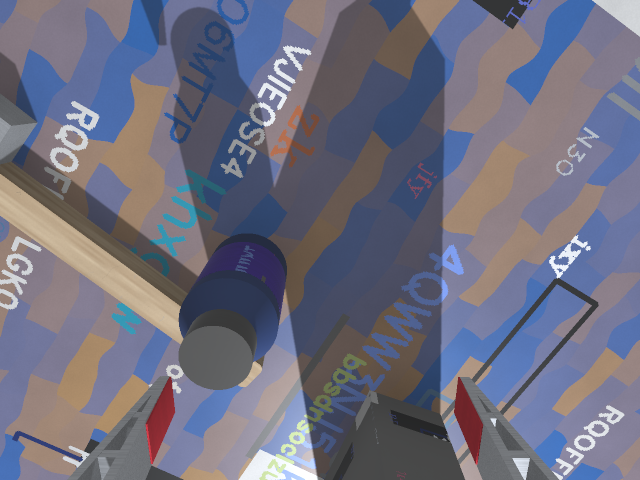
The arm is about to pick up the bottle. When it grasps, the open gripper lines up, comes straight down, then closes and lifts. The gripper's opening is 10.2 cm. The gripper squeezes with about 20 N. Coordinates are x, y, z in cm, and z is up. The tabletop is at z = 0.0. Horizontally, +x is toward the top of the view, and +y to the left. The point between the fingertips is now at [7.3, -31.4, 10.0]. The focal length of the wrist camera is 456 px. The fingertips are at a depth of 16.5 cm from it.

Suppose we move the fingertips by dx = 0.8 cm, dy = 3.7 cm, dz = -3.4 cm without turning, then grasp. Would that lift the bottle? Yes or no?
Yes

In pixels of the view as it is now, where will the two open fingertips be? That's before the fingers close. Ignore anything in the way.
[107, 328] and [347, 329]
